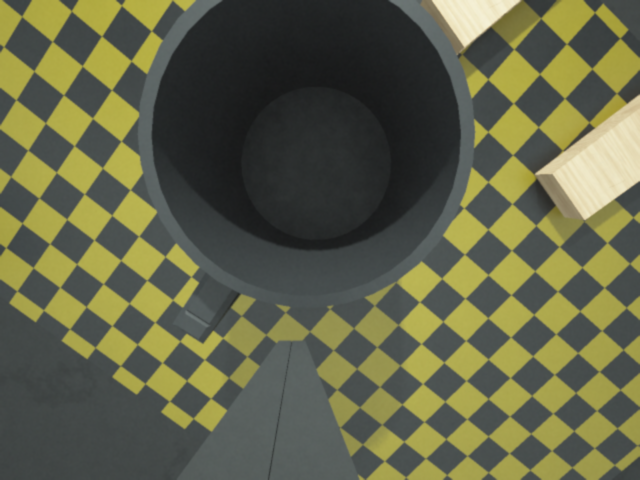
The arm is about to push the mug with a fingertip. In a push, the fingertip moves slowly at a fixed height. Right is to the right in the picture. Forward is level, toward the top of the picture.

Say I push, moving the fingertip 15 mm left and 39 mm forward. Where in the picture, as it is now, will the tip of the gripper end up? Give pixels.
[238, 235]

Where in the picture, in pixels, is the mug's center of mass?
[305, 173]

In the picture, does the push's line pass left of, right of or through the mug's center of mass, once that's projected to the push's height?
Left of it

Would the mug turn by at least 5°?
Yes

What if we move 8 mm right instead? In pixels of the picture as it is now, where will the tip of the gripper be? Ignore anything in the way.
[320, 360]

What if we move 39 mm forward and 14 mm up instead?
[284, 246]
